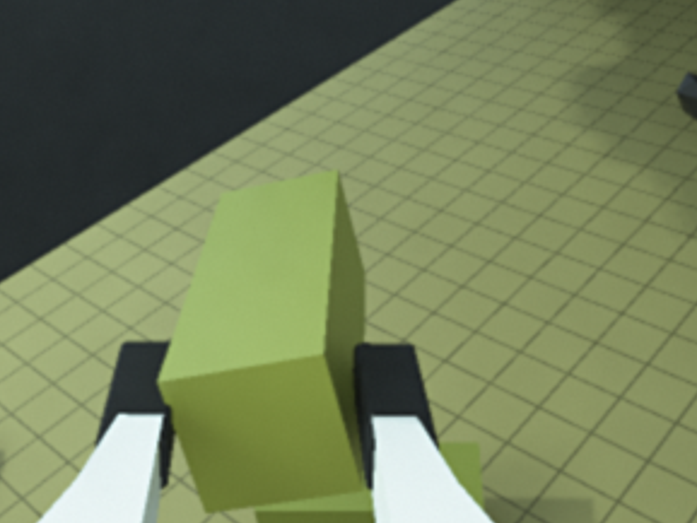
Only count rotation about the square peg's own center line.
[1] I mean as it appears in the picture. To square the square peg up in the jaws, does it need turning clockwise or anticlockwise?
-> clockwise
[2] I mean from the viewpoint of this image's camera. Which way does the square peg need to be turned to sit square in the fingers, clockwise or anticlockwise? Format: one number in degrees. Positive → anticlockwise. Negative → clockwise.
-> -15
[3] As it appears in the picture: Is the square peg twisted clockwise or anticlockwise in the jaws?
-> anticlockwise
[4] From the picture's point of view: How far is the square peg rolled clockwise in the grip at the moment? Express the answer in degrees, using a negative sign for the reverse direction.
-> -15
